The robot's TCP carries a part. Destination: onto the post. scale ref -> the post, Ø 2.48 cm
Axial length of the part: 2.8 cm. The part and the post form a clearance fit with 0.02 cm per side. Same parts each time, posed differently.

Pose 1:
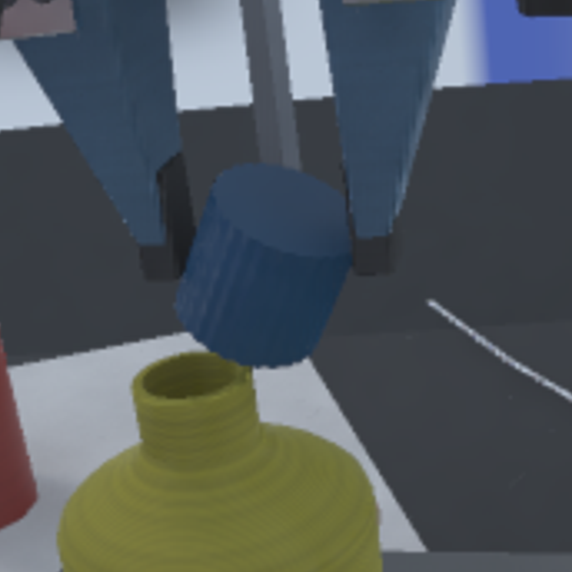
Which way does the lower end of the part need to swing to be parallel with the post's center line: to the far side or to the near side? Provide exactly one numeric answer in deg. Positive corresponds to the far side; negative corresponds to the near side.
-18
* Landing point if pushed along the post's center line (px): x=253, y=357

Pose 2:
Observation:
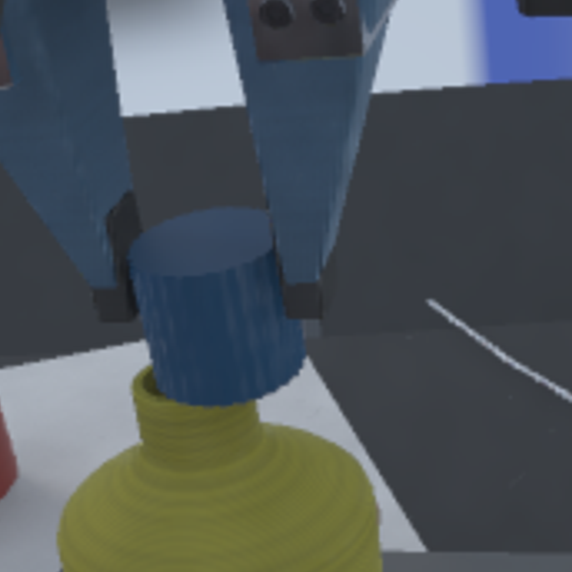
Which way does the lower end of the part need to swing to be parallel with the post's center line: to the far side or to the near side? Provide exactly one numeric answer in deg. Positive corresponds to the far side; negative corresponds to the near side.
-5
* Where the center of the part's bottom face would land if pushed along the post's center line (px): x=232, y=377

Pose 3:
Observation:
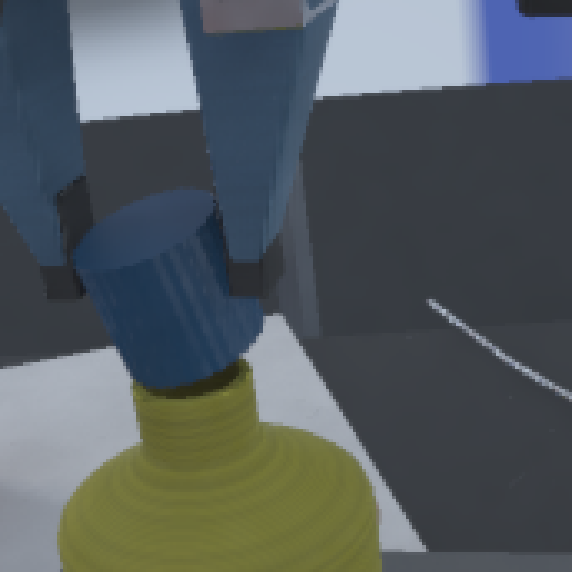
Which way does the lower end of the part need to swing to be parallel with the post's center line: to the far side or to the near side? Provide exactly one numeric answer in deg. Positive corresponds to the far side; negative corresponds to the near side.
-6
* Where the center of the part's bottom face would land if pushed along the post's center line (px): x=199, y=363
